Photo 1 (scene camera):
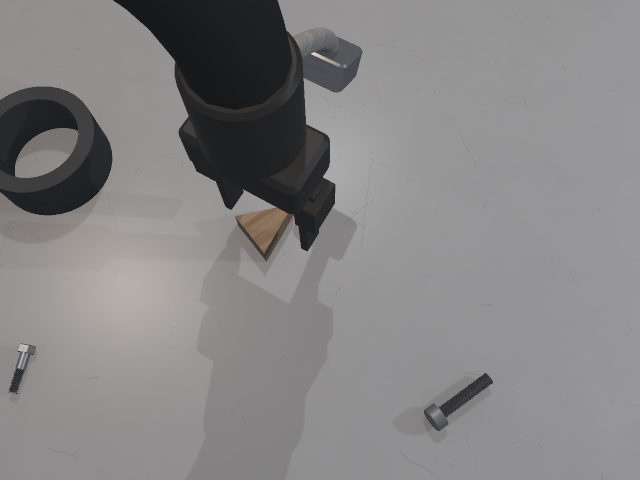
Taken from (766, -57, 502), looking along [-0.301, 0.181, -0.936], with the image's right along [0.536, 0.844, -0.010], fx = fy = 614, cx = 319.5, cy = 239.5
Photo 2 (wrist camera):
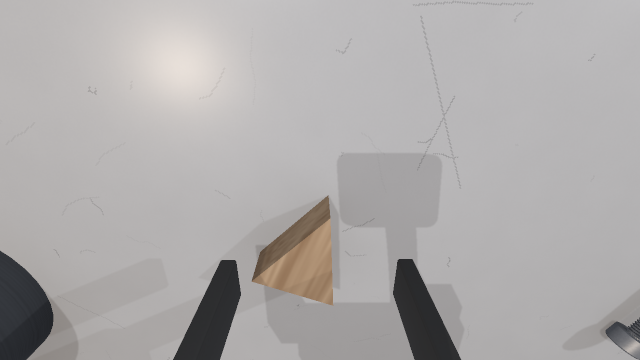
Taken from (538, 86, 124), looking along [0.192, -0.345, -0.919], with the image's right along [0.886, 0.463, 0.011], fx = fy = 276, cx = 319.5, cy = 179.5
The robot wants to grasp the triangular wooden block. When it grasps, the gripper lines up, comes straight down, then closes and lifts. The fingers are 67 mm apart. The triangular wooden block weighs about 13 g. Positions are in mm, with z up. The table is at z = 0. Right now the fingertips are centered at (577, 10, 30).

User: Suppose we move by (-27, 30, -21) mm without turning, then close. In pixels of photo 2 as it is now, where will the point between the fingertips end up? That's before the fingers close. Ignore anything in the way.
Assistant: (294, 175)

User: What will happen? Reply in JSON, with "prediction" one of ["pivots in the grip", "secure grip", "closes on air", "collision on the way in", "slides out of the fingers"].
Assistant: {"prediction": "closes on air"}

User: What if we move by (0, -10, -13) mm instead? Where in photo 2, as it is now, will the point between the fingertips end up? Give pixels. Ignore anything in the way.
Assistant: (307, 270)
